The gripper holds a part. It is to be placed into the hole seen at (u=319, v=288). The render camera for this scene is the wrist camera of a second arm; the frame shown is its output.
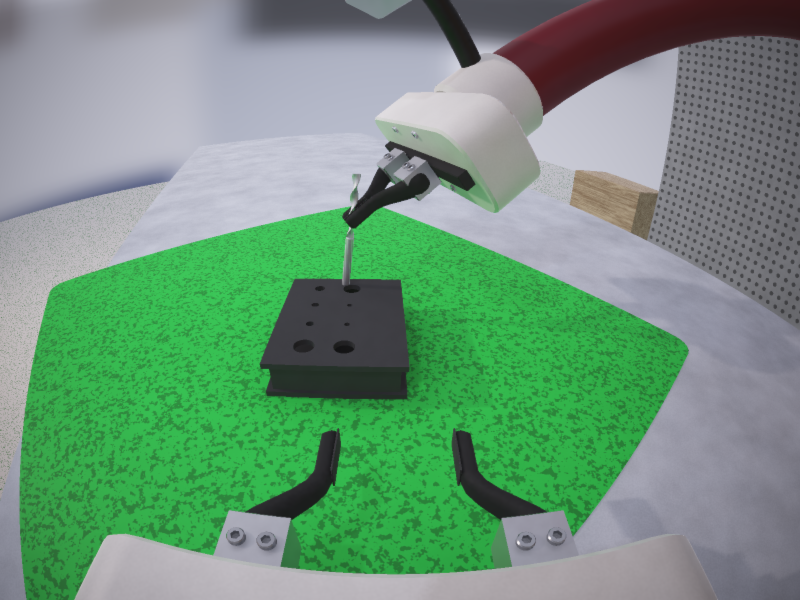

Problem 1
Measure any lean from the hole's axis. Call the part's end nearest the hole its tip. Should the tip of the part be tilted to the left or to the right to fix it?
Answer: The tip should be tilted to the right.

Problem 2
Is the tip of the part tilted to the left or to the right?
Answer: The tip is tilted to the left.

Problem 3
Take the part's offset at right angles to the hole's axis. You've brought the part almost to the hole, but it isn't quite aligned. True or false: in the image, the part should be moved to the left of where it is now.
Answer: True

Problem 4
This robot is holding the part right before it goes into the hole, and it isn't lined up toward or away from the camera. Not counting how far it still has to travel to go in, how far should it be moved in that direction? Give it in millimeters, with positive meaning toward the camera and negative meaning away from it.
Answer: +2.7 mm
